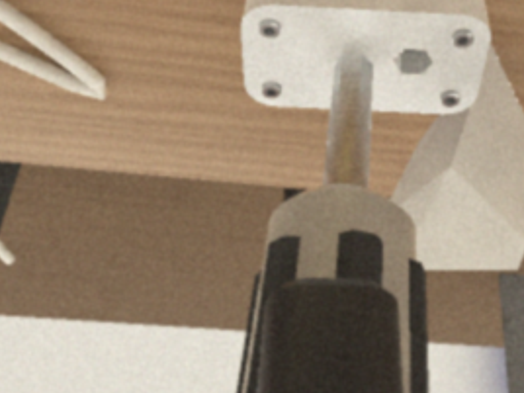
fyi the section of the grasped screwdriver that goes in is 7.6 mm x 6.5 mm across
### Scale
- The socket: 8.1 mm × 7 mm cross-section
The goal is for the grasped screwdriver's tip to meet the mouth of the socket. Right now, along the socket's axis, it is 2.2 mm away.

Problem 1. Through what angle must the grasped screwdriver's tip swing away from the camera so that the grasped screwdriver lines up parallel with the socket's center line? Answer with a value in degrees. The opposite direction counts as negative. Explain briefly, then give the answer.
Tip at [354, 63]
30 mm back along its center line: [344, 198]
If it were straight, that would be at [350, 197]
The difference has a component of 1.0 px farther from the camera
At about 3.6 px/mm, that's 1.0 / 3.6 = 0.3 mm
Its rear end leans asin(0.3 / 30) = 1° that way, so its tip points closer to the camera
Answer: 1
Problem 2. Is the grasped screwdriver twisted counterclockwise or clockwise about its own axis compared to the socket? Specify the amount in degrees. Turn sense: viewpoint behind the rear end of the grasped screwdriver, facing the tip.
Counterclockwise, 9°
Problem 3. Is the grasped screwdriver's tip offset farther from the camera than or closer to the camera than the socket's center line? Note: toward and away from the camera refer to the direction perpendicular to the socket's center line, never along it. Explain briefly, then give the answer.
Tip at [354, 63], socket at [413, 63]
Gap along the axis ≈ 2.2 mm
Pushed straight in, it lands at [354, 55]
Its miss has a component of 8.6 px closer to the camera
Scale that way ≈ 3.58 px/mm
Offset = 8.6 / 3.58 = 2.4 mm
Answer: Closer
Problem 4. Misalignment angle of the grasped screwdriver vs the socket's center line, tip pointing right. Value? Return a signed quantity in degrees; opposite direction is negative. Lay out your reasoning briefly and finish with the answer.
Tip at [354, 63]
30 mm back along its center line: [344, 198]
If it were straight, that would be at [350, 197]
The difference has a component of 6.0 px left
At about 6.17 px/mm, that's 6.0 / 6.17 = 1.0 mm
Its rear end leans asin(1.0 / 30) = 2° that way, so its tip points right
Answer: 2
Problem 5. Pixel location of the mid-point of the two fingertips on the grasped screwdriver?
[327, 365]
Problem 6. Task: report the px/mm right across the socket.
5.1
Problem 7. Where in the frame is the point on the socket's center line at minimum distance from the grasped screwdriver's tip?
[413, 71]
